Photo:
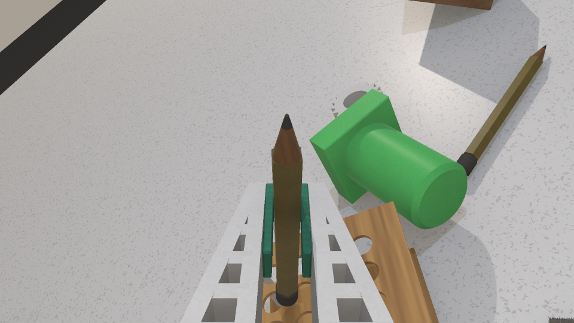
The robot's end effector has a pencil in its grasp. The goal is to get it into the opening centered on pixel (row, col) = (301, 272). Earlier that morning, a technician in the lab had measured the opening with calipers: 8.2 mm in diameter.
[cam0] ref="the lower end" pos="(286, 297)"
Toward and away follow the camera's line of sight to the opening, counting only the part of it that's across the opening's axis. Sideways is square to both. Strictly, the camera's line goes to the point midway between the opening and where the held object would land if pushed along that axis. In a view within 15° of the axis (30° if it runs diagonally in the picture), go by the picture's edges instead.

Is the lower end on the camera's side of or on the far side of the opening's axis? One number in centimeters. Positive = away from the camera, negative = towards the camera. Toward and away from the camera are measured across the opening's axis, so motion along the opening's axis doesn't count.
-0.47

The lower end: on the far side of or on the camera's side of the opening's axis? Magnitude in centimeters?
0.47 cm to the camera's side

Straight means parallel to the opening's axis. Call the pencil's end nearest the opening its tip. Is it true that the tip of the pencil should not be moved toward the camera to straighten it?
No

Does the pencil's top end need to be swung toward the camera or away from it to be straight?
The top end needs to be swung away from the camera.

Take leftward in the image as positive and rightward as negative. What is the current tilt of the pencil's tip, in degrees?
14.4°

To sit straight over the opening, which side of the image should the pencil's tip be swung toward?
Right

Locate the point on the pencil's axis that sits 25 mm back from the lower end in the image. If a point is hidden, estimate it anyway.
(286, 262)

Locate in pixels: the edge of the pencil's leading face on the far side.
(282, 290)

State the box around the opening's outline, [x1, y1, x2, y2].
[262, 291, 283, 312]

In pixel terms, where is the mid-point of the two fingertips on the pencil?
(286, 194)

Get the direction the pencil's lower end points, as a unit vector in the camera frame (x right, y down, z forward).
[0.00, 0.63, 0.78]

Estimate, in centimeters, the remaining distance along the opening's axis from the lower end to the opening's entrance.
0.26 cm

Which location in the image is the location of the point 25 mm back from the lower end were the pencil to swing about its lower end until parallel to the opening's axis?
(253, 256)

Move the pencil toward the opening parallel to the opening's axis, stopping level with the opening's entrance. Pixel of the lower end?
(290, 300)
